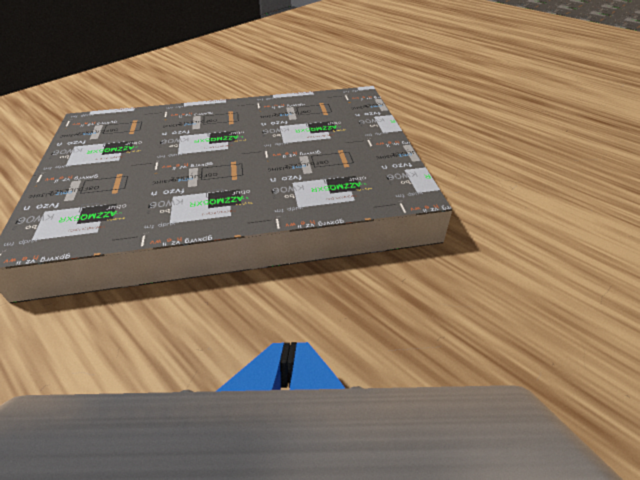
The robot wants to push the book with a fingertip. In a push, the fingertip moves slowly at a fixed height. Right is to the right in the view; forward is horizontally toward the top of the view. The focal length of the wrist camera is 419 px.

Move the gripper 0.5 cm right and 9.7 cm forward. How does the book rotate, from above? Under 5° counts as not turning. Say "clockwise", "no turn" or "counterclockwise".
counterclockwise

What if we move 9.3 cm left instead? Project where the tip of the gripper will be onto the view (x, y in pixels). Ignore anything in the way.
(13, 355)
